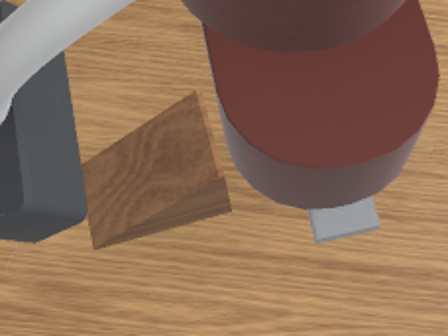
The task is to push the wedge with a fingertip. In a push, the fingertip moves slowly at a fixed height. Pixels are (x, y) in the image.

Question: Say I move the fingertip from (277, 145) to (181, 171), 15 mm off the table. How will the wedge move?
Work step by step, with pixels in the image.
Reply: In the image, it goes mostly left.
The center of mass is at (169, 172).
The push's line passes through the center of mass.
Pushing left, through the center of mass, slides it with almost no turn.
Answer: It slides along with almost no turn.
